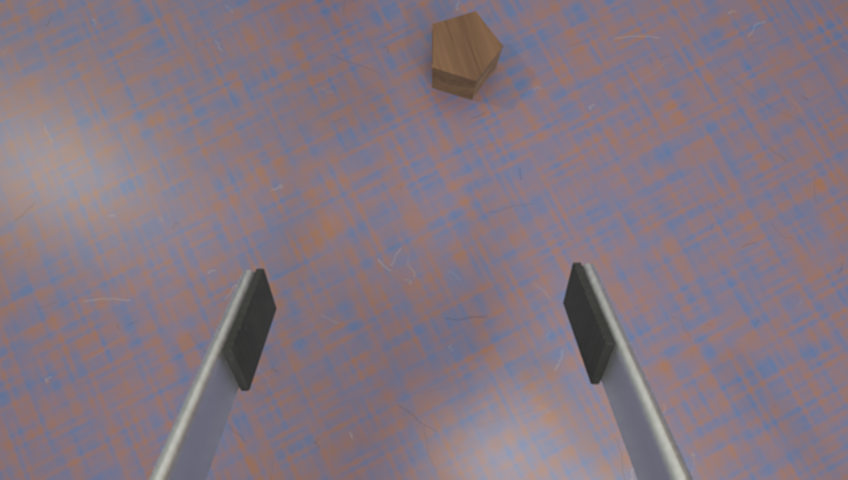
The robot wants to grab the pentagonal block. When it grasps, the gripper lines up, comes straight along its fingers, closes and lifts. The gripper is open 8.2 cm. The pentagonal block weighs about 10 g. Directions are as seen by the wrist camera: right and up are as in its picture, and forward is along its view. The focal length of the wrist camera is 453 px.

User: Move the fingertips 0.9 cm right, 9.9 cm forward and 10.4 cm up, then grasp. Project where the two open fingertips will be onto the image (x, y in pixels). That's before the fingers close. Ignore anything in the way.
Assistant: [357, 56] and [523, 52]

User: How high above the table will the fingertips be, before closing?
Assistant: 1.1 cm

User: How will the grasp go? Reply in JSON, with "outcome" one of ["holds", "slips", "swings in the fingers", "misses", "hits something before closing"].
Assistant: {"outcome": "holds"}

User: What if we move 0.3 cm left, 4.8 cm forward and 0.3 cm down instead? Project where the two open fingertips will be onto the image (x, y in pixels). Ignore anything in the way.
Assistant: [304, 284] and [518, 280]

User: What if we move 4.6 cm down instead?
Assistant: [271, 453] and [567, 447]

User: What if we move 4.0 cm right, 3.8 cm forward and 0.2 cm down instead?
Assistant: [417, 283] and [645, 278]

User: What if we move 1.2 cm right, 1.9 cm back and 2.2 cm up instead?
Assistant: [293, 205] and [643, 198]

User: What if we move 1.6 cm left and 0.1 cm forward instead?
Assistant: [217, 288] and [510, 282]

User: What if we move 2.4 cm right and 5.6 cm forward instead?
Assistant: [379, 273] and [584, 269]

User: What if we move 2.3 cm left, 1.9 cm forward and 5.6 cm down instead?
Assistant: [219, 457] and [476, 452]

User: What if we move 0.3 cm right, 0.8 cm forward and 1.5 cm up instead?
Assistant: [291, 235] and [570, 229]
